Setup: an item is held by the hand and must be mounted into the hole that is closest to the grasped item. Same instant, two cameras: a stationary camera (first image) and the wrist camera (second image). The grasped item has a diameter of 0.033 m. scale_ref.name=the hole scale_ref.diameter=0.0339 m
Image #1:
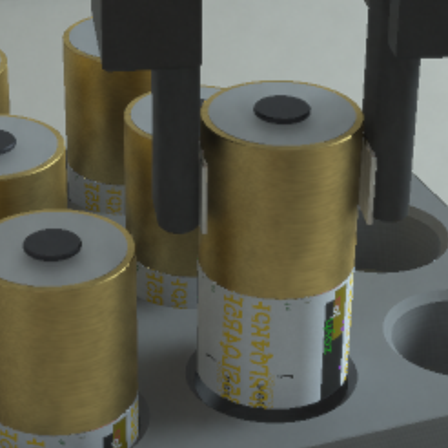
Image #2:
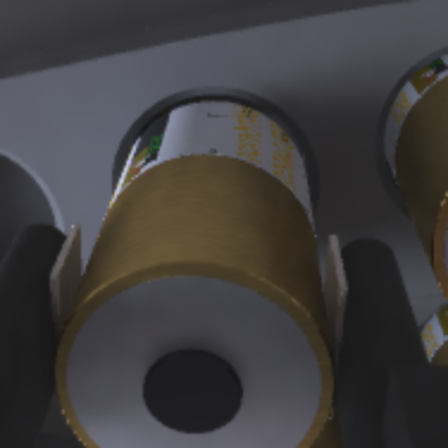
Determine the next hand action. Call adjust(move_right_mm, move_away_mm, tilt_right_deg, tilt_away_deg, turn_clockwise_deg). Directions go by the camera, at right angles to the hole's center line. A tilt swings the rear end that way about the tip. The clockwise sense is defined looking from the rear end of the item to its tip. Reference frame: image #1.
adjust(0.0, 0.4, 0, 0, 0)
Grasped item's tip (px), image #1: (271, 366)
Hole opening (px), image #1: (271, 372)
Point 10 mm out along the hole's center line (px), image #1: (272, 334)
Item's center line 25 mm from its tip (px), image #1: (275, 268)
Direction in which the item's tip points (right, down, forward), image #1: [-0.03, 0.86, 0.51]
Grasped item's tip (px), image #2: (215, 189)
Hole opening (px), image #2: (215, 188)
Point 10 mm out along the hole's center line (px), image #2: (213, 210)
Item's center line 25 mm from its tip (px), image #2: (208, 251)
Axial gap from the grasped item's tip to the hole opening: 2 mm
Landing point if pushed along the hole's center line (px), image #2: (215, 185)
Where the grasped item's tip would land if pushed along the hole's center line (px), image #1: (271, 373)
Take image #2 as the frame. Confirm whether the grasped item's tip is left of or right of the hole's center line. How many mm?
0 mm
